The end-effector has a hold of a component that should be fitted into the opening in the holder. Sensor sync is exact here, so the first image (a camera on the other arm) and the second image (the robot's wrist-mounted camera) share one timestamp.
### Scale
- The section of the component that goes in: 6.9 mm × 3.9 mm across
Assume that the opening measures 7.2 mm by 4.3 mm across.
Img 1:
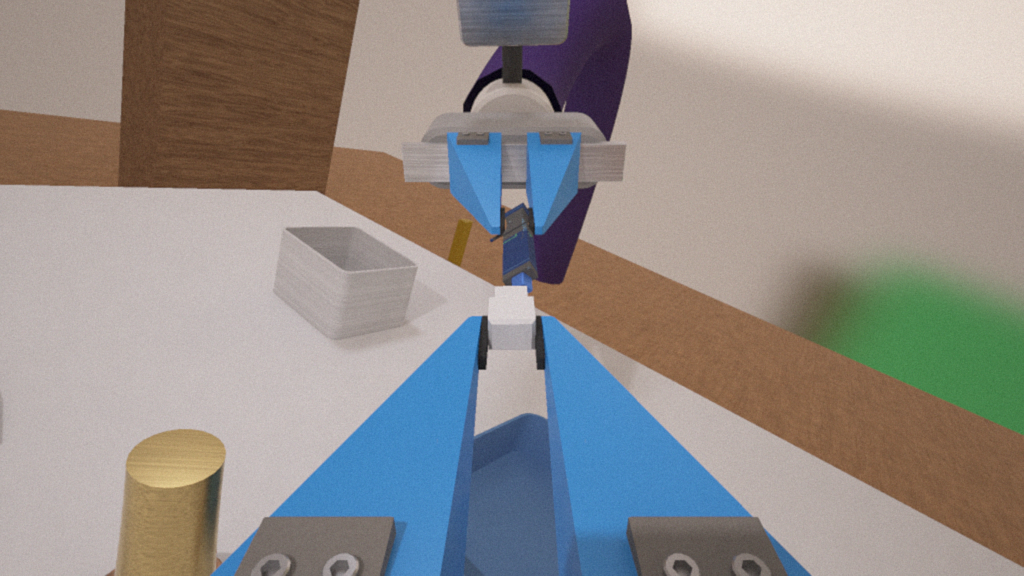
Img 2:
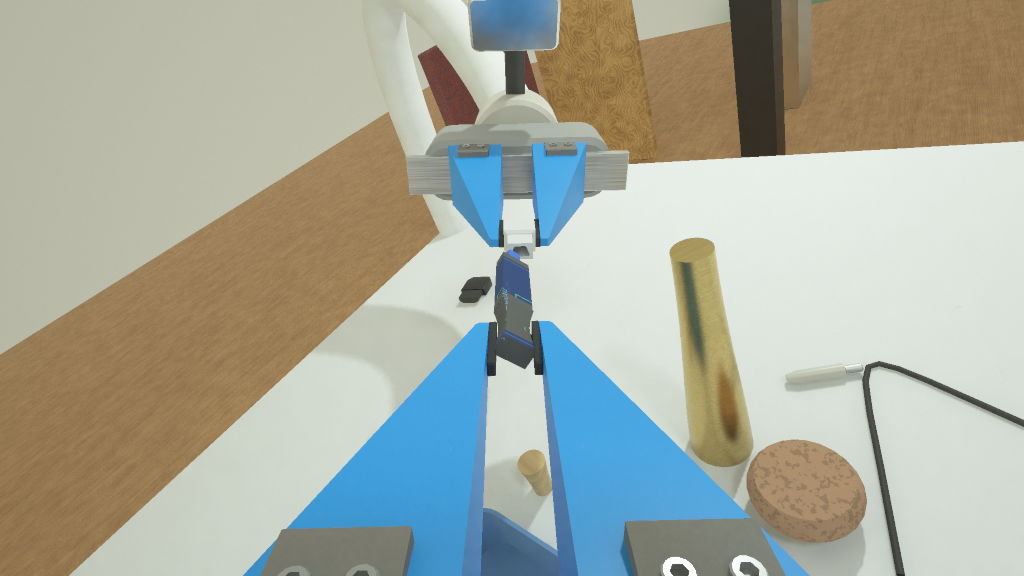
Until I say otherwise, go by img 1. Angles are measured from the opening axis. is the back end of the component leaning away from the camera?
no
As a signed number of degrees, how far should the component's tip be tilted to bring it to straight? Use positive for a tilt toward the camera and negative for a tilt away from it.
+3°
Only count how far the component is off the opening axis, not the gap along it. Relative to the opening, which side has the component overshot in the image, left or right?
Right
